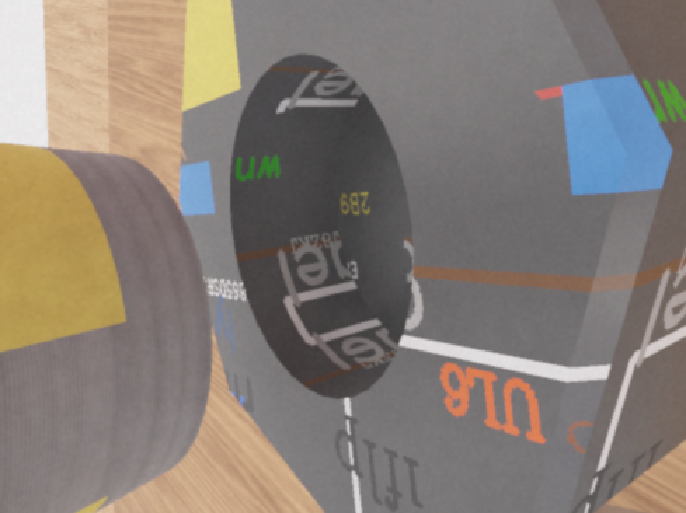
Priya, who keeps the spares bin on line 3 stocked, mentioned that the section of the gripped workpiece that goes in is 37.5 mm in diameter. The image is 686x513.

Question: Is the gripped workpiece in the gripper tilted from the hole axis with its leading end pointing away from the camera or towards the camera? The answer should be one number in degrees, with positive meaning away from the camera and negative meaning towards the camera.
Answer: 11
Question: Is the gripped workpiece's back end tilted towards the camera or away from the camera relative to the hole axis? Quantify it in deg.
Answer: 11° towards
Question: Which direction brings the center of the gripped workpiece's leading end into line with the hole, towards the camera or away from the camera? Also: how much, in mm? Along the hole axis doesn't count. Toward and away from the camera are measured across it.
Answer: 14.0 mm towards
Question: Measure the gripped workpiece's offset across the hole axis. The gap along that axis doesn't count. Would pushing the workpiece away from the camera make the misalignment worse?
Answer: Yes
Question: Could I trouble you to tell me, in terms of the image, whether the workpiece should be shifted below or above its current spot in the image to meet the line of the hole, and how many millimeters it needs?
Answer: Above, 6.2 mm
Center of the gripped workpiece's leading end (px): (120, 313)
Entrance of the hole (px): (303, 227)
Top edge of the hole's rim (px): (276, 62)
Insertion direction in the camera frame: [0.73, -0.09, 0.68]
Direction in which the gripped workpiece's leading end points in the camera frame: [0.59, -0.05, 0.80]
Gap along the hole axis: 17.7 mm
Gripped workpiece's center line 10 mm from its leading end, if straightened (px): (18, 335)
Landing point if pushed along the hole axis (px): (260, 284)
